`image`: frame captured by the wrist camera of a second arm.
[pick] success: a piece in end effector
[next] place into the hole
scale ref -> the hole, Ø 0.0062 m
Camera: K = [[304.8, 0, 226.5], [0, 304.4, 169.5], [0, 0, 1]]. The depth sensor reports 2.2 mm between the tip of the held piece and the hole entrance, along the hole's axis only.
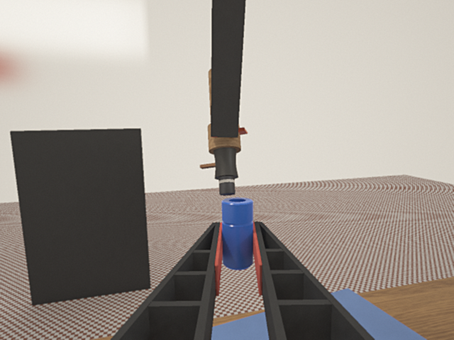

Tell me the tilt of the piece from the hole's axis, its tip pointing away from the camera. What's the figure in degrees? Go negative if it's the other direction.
-20
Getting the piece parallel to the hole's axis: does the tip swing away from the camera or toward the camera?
Away
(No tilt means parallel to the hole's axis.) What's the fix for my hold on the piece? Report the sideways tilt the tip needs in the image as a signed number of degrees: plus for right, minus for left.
-3°
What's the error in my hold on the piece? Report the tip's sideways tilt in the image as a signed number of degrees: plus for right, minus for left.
3°
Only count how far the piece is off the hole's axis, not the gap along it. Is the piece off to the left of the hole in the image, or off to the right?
It's off to the left.
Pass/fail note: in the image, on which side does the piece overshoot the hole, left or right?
Left
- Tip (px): x=227, y=194
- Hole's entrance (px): x=237, y=200
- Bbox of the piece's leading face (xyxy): [219, 193, 235, 195]
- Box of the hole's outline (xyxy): [228, 198, 245, 202]
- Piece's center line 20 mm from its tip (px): x=224, y=141
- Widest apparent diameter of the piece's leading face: 16 px
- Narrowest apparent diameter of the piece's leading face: 3 px
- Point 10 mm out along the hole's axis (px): x=237, y=172
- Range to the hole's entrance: 10.9 cm
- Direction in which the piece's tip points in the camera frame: [0.06, 0.97, -0.24]
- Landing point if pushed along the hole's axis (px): x=227, y=200
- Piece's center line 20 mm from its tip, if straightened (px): x=226, y=137
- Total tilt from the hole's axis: 20°
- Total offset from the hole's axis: 3.5 mm
